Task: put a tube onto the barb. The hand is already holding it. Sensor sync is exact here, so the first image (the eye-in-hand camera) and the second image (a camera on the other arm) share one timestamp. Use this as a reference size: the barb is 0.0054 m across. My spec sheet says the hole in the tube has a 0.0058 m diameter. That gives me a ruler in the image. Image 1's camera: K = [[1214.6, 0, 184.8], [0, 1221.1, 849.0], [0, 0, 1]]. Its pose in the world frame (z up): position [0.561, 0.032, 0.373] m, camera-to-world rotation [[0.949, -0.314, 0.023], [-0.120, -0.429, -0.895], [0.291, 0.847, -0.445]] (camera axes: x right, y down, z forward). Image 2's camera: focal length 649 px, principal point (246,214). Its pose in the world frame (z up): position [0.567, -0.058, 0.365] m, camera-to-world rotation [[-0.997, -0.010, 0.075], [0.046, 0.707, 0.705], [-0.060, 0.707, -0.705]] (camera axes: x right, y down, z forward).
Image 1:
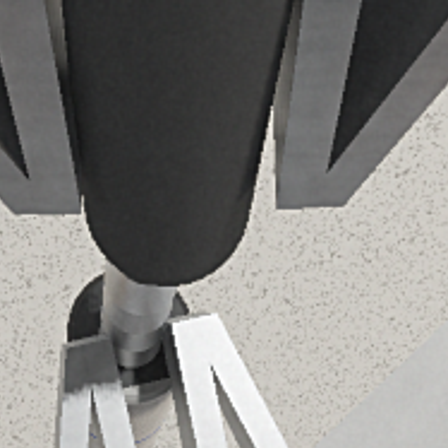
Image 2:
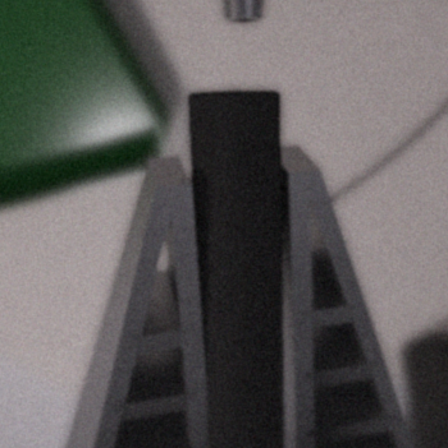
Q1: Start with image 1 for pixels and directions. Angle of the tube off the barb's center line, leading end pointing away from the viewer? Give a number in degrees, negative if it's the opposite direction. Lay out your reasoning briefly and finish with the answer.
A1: Leading end at (166,201)
10 mm back along its center line: (170,118)
If it were straight, that would be at (180,138)
The difference has a component of 17.8 px away from the viewer
At about 20.44 px/mm, that's 17.8 / 20.44 = 0.9 mm
Its rear end leans asin(0.9 / 10) = 5° that way, so its leading end points toward the viewer
=> -5
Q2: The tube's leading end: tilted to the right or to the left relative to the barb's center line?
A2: Right
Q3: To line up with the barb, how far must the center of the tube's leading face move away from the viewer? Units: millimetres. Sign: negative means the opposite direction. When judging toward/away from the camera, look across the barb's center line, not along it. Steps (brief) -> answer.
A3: Image 1: leading end at (166,201), barb at (146,251)
Image 2: leading end at (233,91), barb at (243,20)
Let g be the gap along the axis, d the offset away from image 1's camera, and s the offset to the right in image 1
s ≈ 0.7 mm
In image 1 it looks 2.9 mm out along the axis: 0.27 g + 0.96 d - 0.01 s = 2.9
In image 2 it looks 7.4 mm out along the axis: 0.99 g + 0.15 d - 0.07 s = 7.4
Solving: g = 7.4 mm, d = 1.0 mm
=> -1.0
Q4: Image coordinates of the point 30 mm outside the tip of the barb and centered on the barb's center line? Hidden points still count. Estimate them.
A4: (183,45)
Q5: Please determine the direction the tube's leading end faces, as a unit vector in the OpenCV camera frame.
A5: [-0.04, -0.09, 1.00]
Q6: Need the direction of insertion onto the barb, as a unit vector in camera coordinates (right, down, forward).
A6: [-0.08, -0.19, 0.98]
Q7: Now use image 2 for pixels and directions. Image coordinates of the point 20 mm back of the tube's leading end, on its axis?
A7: (238,266)
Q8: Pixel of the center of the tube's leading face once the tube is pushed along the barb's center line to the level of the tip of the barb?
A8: (233,21)
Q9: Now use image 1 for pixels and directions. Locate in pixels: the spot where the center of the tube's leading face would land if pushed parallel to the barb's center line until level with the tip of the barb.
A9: (159,238)
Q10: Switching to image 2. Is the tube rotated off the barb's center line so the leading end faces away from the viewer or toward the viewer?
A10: Toward
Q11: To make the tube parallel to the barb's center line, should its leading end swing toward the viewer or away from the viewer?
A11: Away
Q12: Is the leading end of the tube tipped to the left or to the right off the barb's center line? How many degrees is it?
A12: Left, 1°
